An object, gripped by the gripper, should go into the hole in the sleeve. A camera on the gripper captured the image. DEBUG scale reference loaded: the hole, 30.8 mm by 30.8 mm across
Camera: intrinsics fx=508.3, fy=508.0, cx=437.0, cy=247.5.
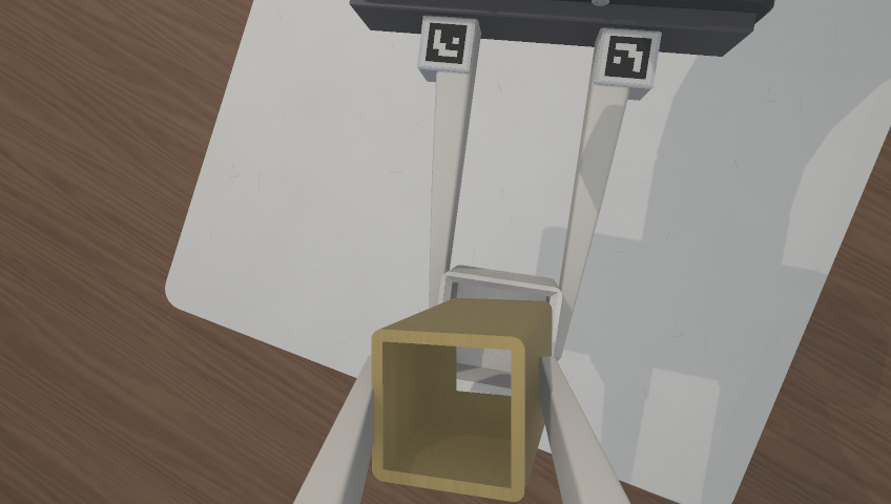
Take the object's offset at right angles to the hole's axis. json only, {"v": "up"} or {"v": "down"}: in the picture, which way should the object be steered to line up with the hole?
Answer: {"v": "up"}

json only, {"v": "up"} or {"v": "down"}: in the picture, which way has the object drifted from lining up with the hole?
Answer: {"v": "down"}

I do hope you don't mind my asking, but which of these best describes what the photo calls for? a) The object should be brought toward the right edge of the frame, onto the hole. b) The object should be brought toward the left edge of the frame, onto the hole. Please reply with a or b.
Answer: b

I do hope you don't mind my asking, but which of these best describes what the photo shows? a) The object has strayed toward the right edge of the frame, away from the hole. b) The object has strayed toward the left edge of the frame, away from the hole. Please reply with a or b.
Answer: a

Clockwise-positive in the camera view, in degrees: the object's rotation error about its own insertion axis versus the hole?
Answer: -8.0°

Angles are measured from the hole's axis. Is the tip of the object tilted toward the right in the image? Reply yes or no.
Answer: yes

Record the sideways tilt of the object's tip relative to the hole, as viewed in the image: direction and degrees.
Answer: Right, 8.3°

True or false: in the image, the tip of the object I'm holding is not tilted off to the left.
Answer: True
